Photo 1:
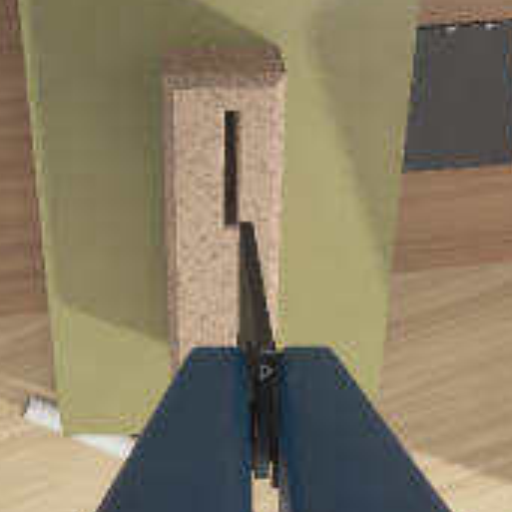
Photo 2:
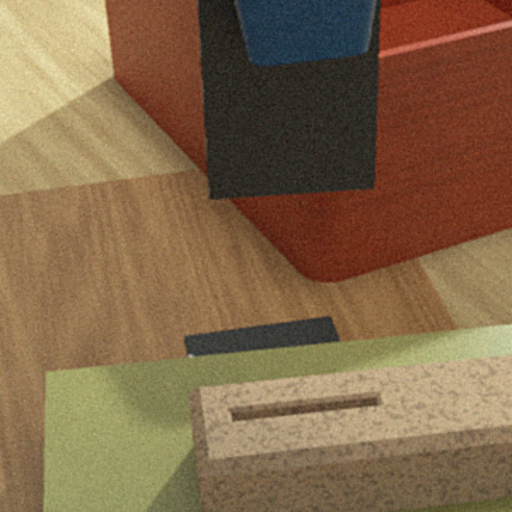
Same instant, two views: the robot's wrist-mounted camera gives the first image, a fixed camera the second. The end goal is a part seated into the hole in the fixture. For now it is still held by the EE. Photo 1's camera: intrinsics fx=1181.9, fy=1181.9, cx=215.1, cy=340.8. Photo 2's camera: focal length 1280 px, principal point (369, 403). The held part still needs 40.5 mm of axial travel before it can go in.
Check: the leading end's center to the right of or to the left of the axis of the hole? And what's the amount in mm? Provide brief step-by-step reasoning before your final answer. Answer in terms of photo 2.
Leading end at (291, 191), hole at (305, 406)
Gap along the axis ≈ 40.5 mm
Pushed straight in, it lands at (298, 407)
Its miss has a component of 6.4 px left
Scale that way ≈ 6.08 px/mm
Offset = 6.4 / 6.08 = 1.1 mm
Final answer: Left, 1.1 mm

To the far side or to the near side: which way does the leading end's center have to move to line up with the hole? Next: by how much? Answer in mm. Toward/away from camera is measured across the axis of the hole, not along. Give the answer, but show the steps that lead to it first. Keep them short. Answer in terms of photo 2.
Photo 2: leading end at (291, 191), hole at (305, 406)
Photo 1: leading end at (244, 285), hole at (230, 171)
Let g be the gap along the axis, d the offset away from photo 2's camera, and s the offset to the right in photo 2
s ≈ -1.0 mm
In photo 2 it looks 31.1 mm out along the axis: 0.77 g + 0.64 d = 31.1
In photo 1 it looks 0.0 mm across the axis (right is positive): 0.97 d - 0.24 s = 0.0
Solving: g = 40.6 mm, d = -0.2 mm
Final answer: Far side, 0.2 mm

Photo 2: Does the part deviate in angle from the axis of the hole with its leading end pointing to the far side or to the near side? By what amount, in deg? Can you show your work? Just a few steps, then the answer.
Leading end at (291, 191)
10 mm back along its center line: (291, 127)
If it were straight, that would be at (289, 128)
The difference has a component of 0.7 px to the far side
At about 3.35 px/mm, that's 0.7 / 3.35 = 0.2 mm
Its rear end leans asin(0.2 / 10) = 1° that way, so its leading end points to the near side
Final answer: Near side, 1°

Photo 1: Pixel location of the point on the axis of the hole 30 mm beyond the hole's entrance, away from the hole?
(240, 256)

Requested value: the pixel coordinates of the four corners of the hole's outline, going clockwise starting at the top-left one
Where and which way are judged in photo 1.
(224, 111), (237, 111), (236, 227), (223, 228)

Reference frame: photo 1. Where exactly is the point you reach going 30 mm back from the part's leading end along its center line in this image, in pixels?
(263, 407)

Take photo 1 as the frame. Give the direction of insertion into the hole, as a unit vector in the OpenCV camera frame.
[-0.05, -0.59, 0.81]

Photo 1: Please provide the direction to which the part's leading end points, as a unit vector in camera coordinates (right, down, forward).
[-0.07, -0.60, 0.80]

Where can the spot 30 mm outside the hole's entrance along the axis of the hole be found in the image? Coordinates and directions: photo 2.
(300, 251)

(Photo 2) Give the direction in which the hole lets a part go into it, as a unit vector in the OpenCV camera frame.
[-0.01, 0.77, 0.63]

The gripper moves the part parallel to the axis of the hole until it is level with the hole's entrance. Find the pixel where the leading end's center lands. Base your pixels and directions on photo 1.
(229, 166)
